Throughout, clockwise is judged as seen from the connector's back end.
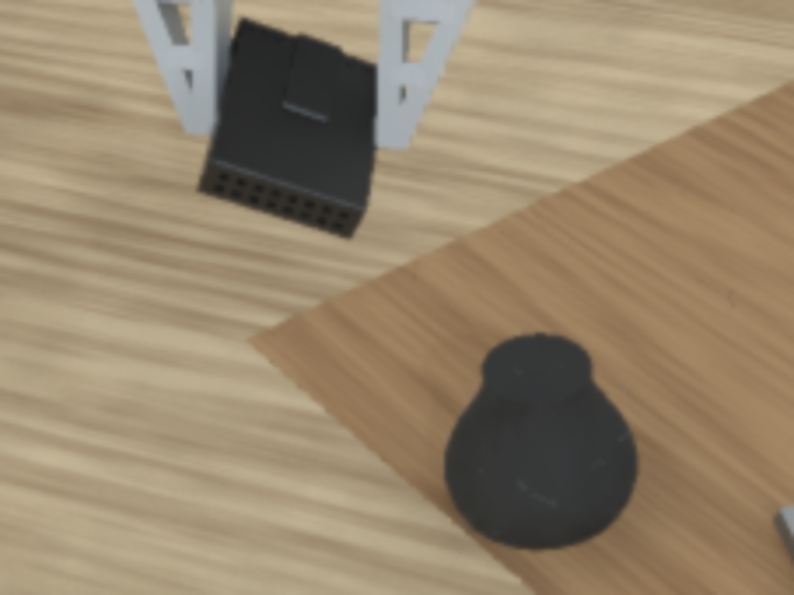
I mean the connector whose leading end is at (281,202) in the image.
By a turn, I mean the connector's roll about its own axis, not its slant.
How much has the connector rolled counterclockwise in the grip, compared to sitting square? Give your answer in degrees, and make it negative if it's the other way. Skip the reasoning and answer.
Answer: 20
